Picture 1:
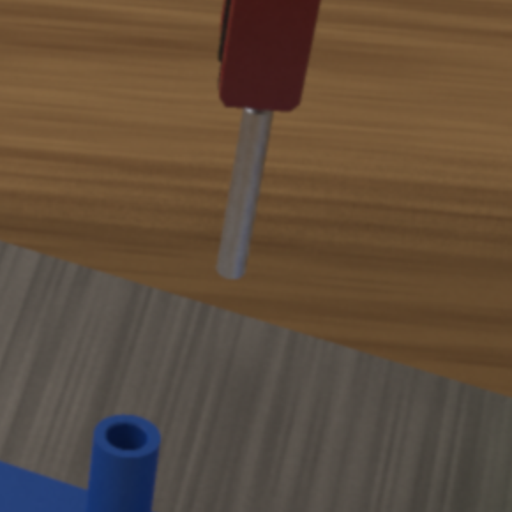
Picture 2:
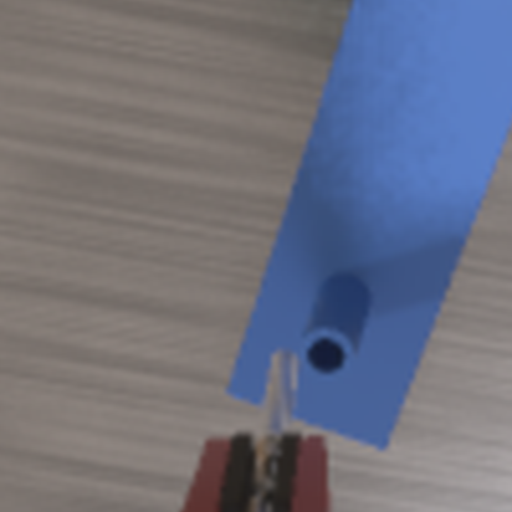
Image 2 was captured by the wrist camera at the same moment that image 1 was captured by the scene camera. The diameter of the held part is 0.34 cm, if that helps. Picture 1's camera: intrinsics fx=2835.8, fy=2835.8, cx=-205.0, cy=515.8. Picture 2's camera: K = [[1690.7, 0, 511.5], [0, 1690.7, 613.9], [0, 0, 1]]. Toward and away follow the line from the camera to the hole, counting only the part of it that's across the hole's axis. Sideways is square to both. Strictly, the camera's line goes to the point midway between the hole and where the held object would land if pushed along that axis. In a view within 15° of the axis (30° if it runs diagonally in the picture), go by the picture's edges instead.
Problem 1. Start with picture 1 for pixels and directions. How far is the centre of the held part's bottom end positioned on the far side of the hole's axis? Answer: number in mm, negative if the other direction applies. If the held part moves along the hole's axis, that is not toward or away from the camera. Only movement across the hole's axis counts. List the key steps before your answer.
Picture 1: leading end at [230, 271], hole at [127, 435]
Picture 2: leading end at [285, 361], hole at [326, 356]
Let g be the gap along the axis, d the offset away from picture 1's camera, and s the offset to the right in picture 1
s ≈ 9.7 mm
In picture 1 it looks 20.4 mm out along the axis: 0.77 g + 0.64 d - 0.01 s = 20.4
In picture 2 it looks -4.6 mm across the axis (right is positive): -0.97 d - 0.26 s = -4.6
Solving: g = 24.8 mm, d = 2.1 mm
So: 2.1
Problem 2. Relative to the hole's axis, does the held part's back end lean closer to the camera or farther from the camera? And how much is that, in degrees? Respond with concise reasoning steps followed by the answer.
If it were straight, the held part would be seen about 54° from end-on
It's seen about 49° from end-on
Its back end leans 54 - 49 = 5° closer to the camera, so its leading end points farther from the camera
So: closer, 5 degrees
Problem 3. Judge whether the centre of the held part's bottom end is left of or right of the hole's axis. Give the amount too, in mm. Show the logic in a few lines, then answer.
Leading end at [230, 271], hole at [127, 435]
Gap along the axis ≈ 24.9 mm
Pushed straight in, it lands at [207, 434]
Its miss has a component of 79.8 px right
Scale that way ≈ 8.22 px/mm
Offset = 79.8 / 8.22 = 9.7 mm
So: right, 9.7 mm
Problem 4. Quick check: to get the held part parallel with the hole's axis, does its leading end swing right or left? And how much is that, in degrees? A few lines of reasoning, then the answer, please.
Leading end at [230, 271]
20 mm back along its center line: [253, 137]
If it were straight, that would be at [250, 128]
The difference has a component of 4.0 px right
At about 9.02 px/mm, that's 4.0 / 9.02 = 0.4 mm
Its back end leans asin(0.4 / 20) = 1° that way, so its leading end points left
So: right, 1 degree
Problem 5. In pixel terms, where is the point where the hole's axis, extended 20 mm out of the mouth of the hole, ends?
[142, 306]
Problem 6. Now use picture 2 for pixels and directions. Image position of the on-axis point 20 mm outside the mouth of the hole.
[307, 416]
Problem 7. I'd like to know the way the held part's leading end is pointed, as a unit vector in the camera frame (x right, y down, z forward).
[-0.05, -0.51, 0.86]
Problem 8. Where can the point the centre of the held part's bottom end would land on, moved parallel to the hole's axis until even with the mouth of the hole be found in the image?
[311, 289]
